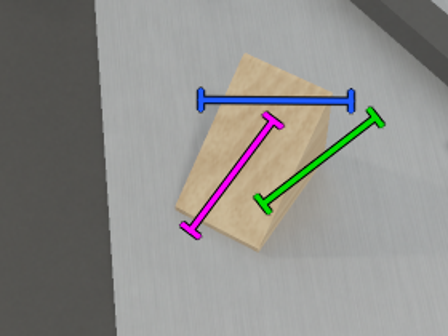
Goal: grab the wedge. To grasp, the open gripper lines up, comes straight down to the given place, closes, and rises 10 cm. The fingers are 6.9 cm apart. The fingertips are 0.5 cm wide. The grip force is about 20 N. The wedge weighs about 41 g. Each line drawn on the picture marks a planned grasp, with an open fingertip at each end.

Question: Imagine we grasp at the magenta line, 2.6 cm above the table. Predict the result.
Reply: A finger hits the wedge on the way in.
